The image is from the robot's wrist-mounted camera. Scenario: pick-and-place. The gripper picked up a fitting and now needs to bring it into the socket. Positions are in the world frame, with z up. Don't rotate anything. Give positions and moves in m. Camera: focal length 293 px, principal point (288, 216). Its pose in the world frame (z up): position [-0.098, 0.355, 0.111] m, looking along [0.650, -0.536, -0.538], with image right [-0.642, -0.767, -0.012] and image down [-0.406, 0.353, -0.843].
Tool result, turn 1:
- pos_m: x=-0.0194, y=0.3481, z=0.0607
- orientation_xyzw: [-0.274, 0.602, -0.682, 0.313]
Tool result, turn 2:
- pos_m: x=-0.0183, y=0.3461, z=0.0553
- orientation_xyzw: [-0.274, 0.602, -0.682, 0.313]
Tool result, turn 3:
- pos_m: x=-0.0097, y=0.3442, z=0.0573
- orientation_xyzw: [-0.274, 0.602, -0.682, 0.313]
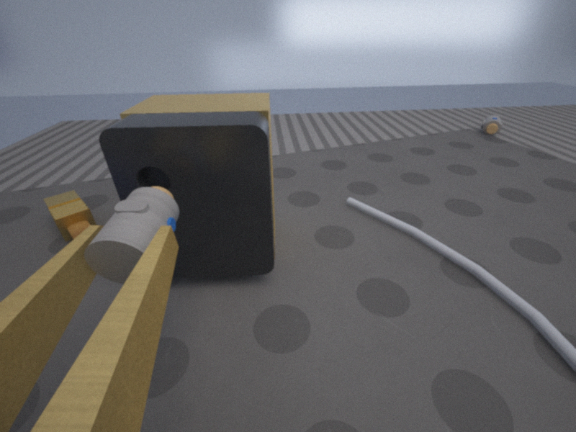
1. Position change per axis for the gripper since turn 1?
x=0.0097, y=-0.0039, z=-0.0034
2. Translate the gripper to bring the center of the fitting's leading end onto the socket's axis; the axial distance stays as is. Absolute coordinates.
x=-0.0062, y=0.3487, z=0.0586
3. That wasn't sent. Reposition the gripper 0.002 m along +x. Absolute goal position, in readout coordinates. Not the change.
x=-0.0077, y=0.3442, z=0.0573
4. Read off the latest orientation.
[-0.274, 0.602, -0.682, 0.313]
